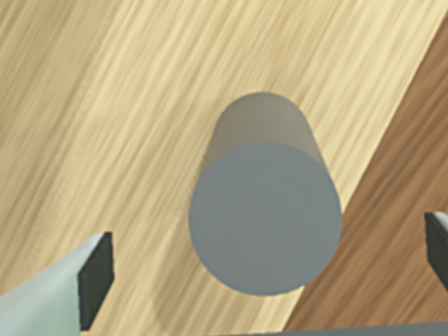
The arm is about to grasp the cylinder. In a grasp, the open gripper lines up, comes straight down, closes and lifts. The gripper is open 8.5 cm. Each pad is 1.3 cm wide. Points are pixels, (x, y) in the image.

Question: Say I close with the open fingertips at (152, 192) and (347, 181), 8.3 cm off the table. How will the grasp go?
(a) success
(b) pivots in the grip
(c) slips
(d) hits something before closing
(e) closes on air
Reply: a
